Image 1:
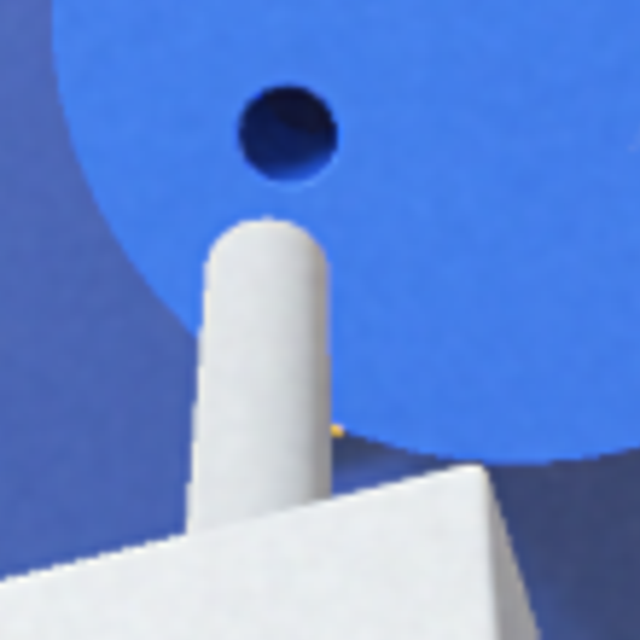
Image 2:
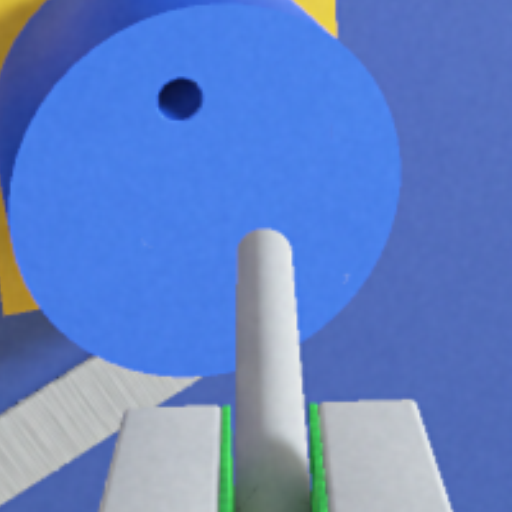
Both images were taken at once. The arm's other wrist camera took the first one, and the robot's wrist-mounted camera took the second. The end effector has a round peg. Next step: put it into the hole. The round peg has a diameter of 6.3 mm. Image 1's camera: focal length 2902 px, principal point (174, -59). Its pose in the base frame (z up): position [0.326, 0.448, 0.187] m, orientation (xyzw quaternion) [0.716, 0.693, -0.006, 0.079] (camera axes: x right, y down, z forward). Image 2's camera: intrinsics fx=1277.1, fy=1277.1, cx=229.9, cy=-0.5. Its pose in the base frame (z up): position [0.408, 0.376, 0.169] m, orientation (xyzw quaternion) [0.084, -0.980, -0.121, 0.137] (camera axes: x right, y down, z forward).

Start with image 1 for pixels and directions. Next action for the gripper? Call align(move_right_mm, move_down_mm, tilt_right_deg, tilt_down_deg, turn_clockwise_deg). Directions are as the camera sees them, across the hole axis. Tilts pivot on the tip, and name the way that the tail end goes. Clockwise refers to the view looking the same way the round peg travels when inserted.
align(-2.6, 0.7, -4, -14, 0)
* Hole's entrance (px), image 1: (288, 136)
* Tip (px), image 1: (267, 274)
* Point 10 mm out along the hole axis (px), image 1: (275, 163)
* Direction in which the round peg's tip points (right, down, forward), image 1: [0.04, -0.35, 0.94]
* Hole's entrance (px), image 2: (179, 100)
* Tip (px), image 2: (263, 253)
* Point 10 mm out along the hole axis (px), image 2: (194, 124)
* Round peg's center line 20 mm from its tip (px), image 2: (267, 347)
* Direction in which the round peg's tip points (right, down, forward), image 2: [0.01, -0.28, 0.96]
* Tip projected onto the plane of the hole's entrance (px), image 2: (180, 117)
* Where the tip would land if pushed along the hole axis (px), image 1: (326, 126)
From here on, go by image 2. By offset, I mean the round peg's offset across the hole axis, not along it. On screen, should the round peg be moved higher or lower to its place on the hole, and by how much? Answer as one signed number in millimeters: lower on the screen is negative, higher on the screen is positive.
+3 mm
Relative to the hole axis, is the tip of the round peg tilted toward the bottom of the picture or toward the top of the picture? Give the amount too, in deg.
0°
